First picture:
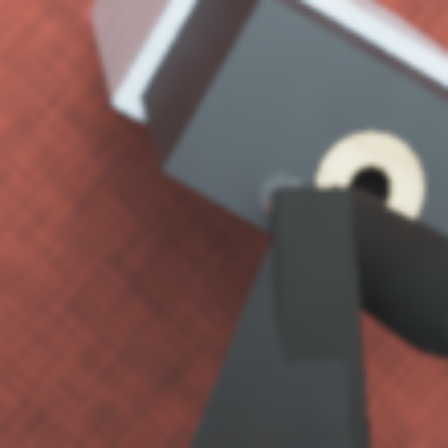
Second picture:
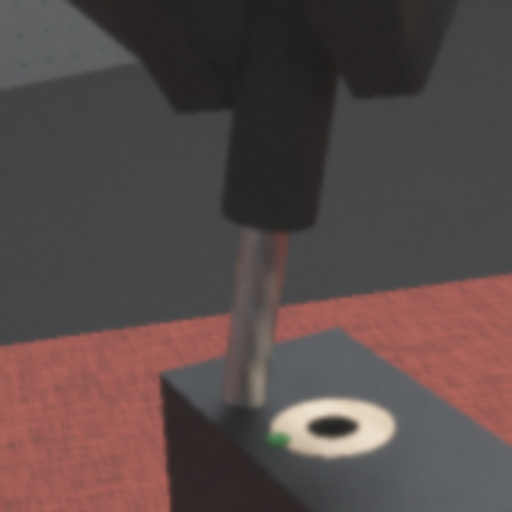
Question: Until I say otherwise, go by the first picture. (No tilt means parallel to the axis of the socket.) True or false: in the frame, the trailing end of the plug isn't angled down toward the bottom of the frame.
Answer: True
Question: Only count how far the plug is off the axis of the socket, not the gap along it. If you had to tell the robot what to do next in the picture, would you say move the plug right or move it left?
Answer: I'd say move it right.
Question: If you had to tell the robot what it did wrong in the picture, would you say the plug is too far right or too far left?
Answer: I'd say it's too far left.
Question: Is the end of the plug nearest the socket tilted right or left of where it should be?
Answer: left
